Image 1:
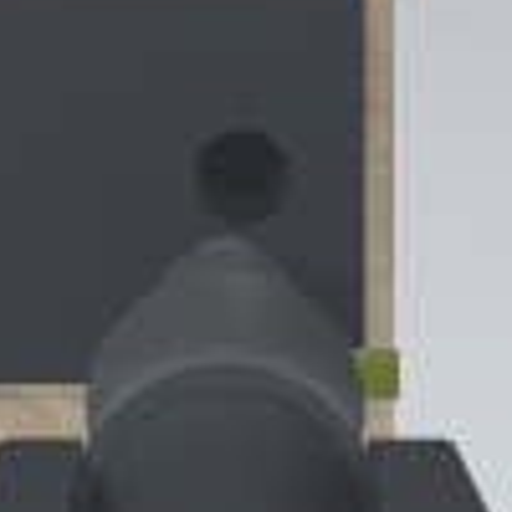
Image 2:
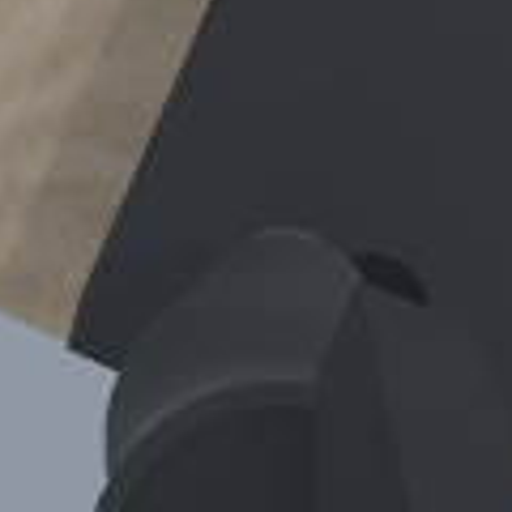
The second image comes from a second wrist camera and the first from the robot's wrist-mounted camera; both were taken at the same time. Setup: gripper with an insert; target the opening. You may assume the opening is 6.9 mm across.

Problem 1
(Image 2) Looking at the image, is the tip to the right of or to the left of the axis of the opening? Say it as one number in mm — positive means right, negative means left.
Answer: -4.7
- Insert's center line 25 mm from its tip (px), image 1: (225, 457)
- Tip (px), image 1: (225, 283)
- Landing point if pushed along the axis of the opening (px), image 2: (286, 253)
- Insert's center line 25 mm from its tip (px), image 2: (281, 502)
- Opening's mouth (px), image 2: (369, 315)
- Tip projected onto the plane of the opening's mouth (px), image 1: (225, 256)
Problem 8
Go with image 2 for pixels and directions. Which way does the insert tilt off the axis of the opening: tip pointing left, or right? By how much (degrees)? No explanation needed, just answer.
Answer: Left, 1 degree
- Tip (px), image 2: (284, 284)
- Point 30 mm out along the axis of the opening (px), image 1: (247, 371)
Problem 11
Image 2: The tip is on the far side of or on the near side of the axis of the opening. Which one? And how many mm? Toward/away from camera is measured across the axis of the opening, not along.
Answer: Near side, 3.3 mm
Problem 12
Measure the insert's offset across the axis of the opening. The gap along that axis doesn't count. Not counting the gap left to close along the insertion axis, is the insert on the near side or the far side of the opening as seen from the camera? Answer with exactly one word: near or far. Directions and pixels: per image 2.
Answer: near
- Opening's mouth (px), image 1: (242, 177)
